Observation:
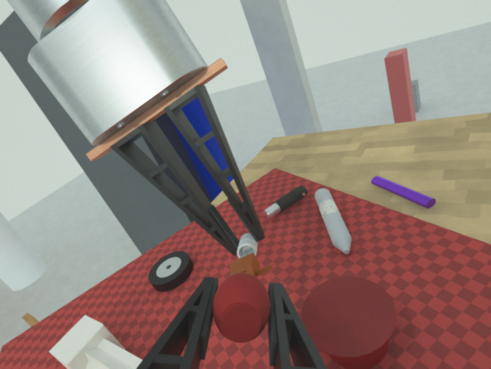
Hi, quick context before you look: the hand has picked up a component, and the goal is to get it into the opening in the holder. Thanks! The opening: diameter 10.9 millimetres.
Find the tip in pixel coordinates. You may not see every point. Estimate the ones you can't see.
(245, 261)

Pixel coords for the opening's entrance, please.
(246, 253)

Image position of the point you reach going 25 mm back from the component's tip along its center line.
(244, 274)

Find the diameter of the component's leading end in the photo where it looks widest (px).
14

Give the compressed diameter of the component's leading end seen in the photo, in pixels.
14

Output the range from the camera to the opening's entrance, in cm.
22.2 cm

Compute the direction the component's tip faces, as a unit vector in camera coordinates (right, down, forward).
[0.02, -0.04, 1.00]

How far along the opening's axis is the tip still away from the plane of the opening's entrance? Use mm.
10.4 mm

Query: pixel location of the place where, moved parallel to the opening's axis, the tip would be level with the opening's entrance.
(246, 255)

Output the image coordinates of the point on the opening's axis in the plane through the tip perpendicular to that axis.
(245, 259)

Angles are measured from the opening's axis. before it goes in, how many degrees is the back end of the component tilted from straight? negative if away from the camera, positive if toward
+8°

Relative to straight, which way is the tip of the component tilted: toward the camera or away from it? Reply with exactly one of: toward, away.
away

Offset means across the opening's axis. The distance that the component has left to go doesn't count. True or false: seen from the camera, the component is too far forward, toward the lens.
False

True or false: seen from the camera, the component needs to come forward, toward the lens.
True
